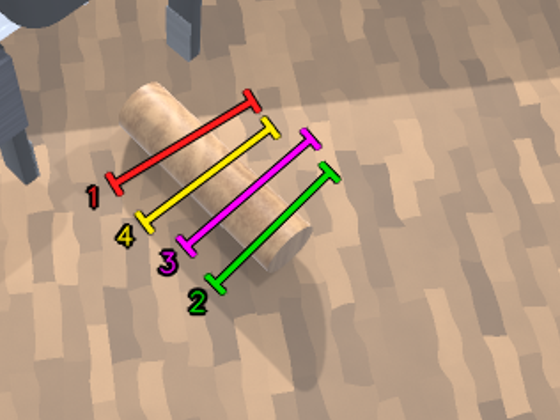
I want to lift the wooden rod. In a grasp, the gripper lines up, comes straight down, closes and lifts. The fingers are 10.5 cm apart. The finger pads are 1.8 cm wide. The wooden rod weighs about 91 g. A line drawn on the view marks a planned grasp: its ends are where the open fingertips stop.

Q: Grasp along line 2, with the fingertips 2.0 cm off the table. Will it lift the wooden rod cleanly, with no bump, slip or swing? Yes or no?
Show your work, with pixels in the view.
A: Open fingertips: (215, 284) and (329, 172)
Way in: clear.
The fingers overlap it by 1.7 cm from their tips.
Width at the pads: 3.7 cm
Once gripped, the pads press on it about 5° from head-on.
Weight: about 91 g
Center of mass: (212, 174), 5.2 cm horizontally from the middle of where it's gripped
The pads can hold that.
Answer: Yes
